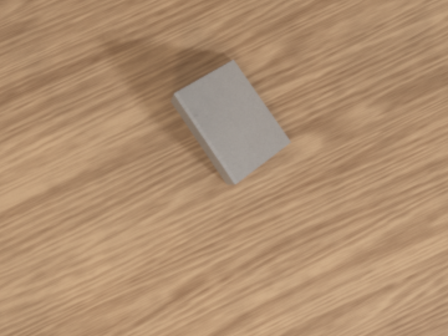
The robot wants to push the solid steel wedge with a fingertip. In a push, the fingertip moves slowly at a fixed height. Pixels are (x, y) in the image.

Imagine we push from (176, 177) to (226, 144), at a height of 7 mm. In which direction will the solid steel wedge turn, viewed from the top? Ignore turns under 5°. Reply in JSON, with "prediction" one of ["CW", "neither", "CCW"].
{"prediction": "CCW"}

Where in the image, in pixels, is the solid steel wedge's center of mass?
(224, 125)

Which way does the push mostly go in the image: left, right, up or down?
right
